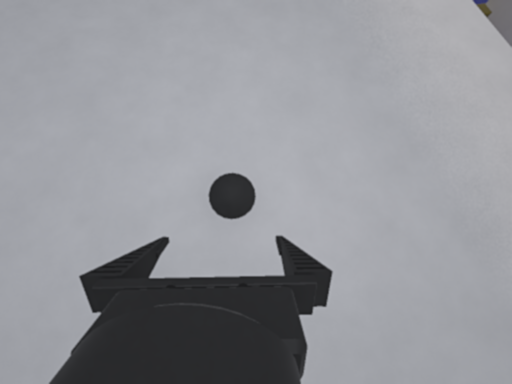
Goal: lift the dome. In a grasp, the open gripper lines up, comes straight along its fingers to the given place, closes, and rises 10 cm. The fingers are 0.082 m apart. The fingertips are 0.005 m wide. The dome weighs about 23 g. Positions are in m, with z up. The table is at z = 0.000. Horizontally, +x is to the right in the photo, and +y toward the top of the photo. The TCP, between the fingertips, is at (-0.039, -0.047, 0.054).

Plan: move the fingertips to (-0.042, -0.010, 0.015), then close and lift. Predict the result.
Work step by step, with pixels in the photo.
Open fingertips: (186, 204) and (266, 203)
Their height above the table: 0.015 m
Way in: clear.
The fingers overlap it by 0.007 m from their tips.
They meet a corner or a slope.
That's too steep for friction to hold.
Answer: It slips out of the fingers as they lift.

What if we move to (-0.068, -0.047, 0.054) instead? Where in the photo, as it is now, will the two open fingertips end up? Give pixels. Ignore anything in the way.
(131, 239) and (239, 238)

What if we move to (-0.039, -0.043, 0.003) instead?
(190, 237) and (268, 236)

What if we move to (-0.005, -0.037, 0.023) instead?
(220, 230) and (305, 229)
